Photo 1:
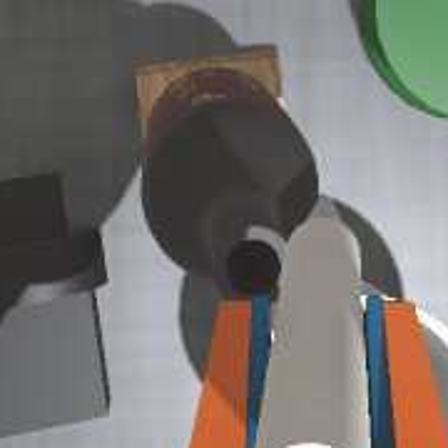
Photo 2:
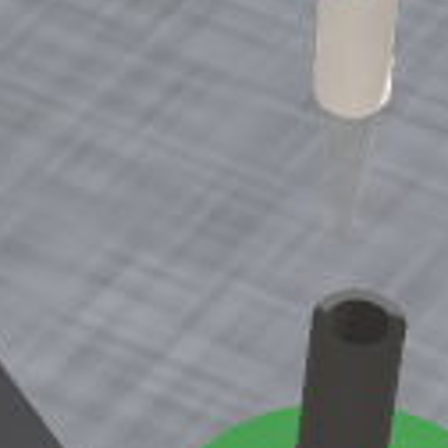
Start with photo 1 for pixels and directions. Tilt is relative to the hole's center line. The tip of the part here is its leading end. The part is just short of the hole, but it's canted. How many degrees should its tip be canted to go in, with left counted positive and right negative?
+8°
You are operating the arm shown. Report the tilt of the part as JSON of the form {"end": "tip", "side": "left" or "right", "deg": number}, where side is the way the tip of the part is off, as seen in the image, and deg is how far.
{"end": "tip", "side": "right", "deg": 8}
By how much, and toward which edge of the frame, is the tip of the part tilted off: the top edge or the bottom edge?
2° toward the top edge
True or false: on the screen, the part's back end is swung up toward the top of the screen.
False
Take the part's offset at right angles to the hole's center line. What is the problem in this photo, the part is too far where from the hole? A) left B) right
B
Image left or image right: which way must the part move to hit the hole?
Image left
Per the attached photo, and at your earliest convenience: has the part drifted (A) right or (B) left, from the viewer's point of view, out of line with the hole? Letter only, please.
A
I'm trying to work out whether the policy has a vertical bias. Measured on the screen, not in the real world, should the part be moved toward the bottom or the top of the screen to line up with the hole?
Bottom
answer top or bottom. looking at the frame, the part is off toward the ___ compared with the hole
top
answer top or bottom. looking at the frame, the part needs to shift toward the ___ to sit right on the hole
bottom
